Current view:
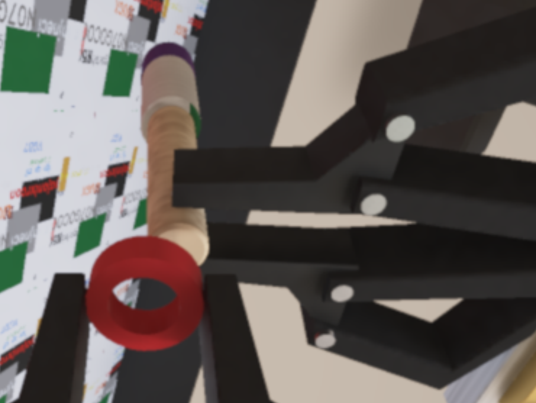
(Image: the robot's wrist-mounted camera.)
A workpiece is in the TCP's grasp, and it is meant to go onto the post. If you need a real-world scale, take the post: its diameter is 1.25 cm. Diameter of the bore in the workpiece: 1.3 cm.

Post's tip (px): (177, 251)
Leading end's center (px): (145, 283)
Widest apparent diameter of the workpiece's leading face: 112 px
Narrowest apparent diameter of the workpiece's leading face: 90 px
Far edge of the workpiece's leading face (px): (147, 325)
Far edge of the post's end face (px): (177, 272)
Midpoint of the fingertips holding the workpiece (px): (144, 303)
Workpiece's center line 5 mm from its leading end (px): (144, 299)
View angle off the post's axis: 38°
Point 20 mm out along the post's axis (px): (181, 320)
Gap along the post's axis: 11.8 mm
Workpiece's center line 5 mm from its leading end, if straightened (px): (145, 301)
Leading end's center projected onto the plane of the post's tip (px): (146, 244)
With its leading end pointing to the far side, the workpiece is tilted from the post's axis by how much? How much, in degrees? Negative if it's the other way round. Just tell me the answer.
4
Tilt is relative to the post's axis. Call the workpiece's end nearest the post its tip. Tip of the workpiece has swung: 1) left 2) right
2
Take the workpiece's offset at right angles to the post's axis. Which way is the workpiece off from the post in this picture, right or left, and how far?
Left, 6.3 mm
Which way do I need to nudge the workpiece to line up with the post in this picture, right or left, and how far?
Right, 6.3 mm
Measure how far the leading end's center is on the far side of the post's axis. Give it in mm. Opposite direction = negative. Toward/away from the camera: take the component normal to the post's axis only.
-2.0
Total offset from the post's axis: 6.6 mm
